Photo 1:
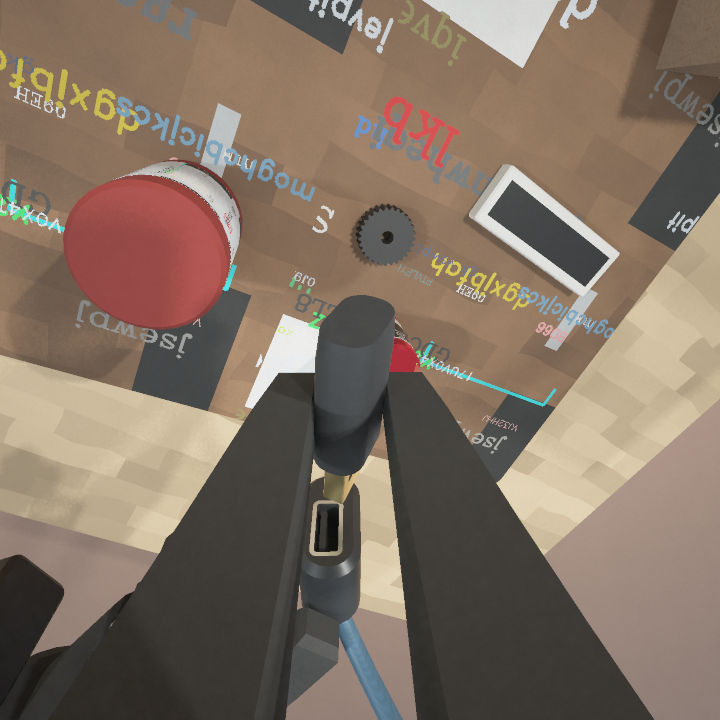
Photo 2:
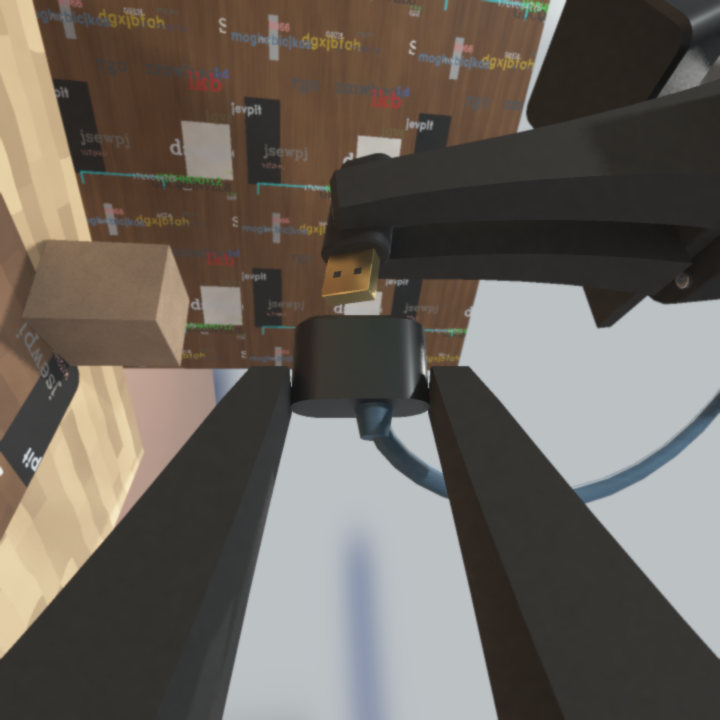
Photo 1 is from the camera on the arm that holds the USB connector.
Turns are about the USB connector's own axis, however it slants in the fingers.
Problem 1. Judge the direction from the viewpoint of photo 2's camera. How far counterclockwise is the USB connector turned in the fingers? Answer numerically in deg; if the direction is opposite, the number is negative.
24
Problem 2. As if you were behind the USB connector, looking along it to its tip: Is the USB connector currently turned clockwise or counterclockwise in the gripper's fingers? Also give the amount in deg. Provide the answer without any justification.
Clockwise, 24 degrees
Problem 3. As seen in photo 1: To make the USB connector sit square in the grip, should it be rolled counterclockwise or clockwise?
Counterclockwise
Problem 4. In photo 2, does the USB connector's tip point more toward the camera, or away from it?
Toward
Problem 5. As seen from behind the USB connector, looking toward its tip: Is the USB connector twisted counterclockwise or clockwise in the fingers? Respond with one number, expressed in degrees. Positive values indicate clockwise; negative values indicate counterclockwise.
24
